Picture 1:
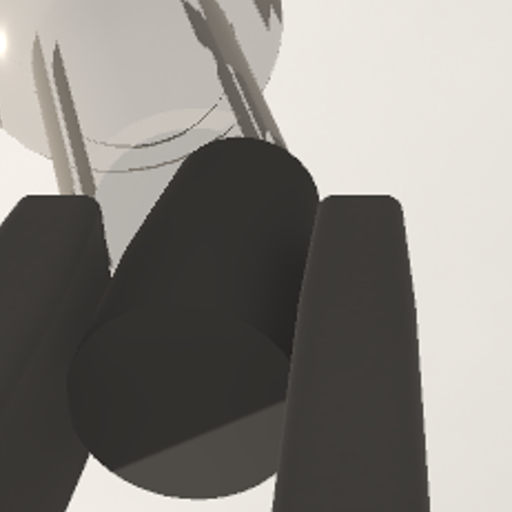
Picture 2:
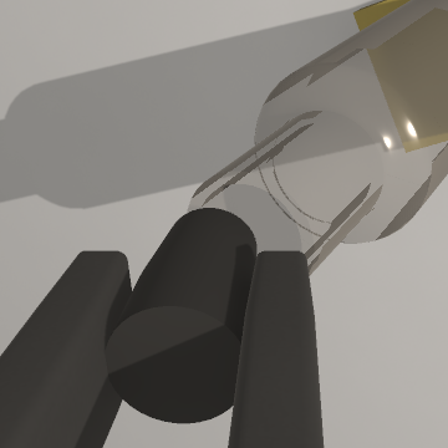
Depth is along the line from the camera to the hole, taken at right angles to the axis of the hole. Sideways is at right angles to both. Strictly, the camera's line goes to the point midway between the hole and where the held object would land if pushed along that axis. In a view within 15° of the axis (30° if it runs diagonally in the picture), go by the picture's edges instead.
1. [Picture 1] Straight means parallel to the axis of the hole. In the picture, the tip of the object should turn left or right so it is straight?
left

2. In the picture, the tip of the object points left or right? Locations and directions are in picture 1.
right

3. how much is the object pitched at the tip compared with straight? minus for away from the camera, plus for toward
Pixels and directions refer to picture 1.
-8°

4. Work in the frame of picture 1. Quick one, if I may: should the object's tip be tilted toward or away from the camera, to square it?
Toward

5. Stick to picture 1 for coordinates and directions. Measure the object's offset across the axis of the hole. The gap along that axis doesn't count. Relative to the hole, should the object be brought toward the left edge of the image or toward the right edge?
It should be brought toward the left edge.
